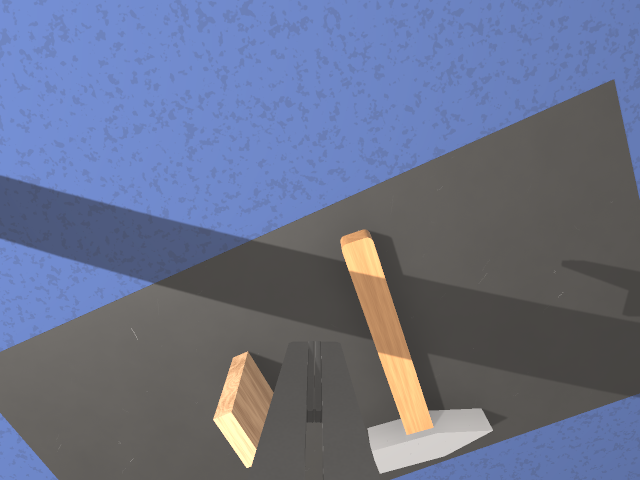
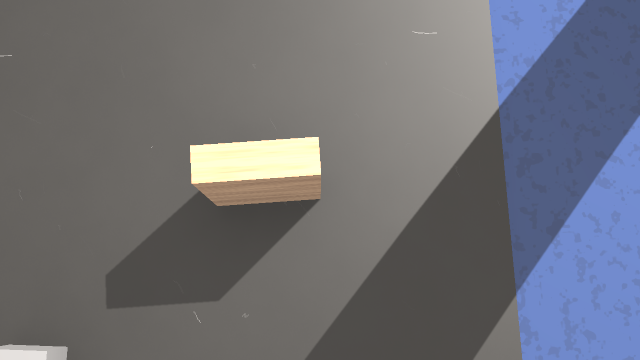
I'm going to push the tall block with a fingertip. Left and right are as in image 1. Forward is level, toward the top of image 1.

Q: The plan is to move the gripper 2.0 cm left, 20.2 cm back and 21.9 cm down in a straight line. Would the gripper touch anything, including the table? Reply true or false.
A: false
